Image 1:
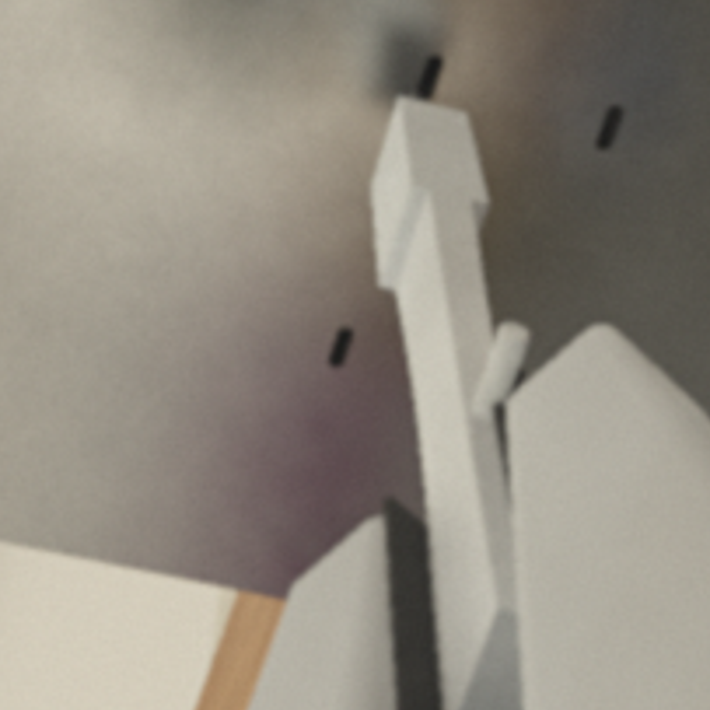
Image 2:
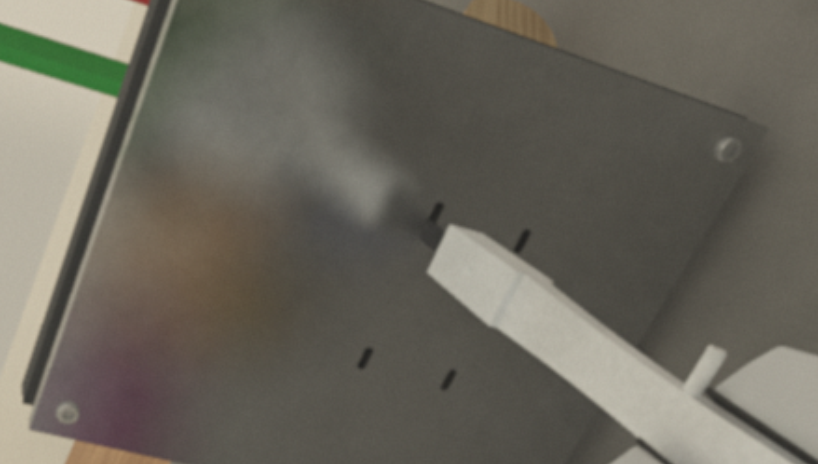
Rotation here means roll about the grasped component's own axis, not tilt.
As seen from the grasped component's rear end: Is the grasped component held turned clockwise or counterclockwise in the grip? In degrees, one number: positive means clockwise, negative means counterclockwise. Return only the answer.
-29.5

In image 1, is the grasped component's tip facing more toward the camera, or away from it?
Away

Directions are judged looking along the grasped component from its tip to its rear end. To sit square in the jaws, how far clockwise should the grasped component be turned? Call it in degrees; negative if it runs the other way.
-29.5

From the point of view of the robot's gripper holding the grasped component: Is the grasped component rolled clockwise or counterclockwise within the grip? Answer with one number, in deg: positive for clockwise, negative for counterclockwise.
-29.5

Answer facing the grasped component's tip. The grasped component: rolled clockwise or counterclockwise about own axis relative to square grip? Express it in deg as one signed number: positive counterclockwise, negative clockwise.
-29.5
